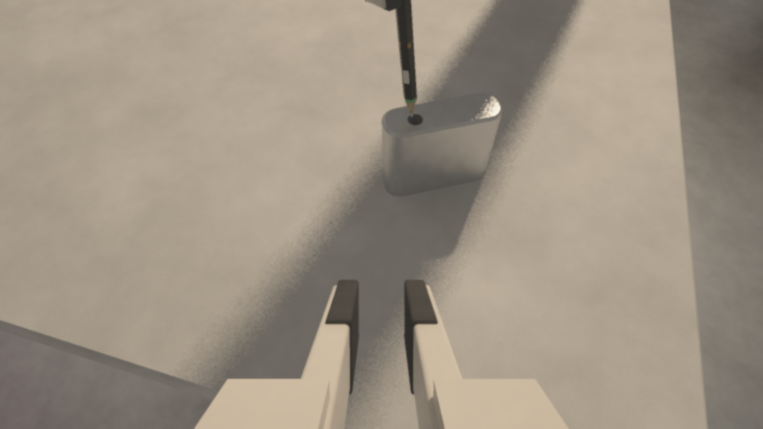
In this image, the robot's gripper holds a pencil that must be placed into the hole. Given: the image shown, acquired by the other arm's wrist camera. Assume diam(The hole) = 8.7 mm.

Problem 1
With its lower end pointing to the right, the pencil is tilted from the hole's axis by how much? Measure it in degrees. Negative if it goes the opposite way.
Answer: +5

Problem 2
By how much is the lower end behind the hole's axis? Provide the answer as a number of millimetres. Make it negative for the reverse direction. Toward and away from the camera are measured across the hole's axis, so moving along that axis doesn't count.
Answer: +2

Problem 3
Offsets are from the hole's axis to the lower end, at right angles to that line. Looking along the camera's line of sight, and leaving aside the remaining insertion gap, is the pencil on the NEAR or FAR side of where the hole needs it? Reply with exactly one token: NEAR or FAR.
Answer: FAR

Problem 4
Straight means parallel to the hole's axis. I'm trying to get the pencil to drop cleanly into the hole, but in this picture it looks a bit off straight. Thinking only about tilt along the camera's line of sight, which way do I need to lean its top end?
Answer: Away from the camera

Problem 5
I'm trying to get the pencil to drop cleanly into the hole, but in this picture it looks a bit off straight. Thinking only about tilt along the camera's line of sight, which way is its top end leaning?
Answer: Toward the camera

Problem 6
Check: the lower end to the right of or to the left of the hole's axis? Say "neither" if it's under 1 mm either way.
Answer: Left

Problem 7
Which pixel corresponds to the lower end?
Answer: (411, 116)

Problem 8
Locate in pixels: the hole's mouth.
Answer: (415, 119)

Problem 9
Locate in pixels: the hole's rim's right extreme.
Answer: (423, 119)

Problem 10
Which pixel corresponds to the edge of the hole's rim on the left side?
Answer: (407, 119)

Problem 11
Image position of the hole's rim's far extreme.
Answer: (415, 113)

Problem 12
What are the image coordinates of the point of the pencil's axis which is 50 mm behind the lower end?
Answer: (405, 40)

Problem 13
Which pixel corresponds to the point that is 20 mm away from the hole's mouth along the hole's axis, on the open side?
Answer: (417, 90)

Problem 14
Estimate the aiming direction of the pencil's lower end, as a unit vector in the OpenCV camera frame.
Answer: [0.11, 0.51, 0.85]

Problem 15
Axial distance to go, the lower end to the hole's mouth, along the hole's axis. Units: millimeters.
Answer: 0 mm

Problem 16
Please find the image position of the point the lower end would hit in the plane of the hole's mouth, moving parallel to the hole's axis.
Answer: (411, 116)

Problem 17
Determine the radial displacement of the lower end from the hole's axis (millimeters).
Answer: 3 mm

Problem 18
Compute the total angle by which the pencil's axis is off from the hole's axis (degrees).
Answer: 6 degrees
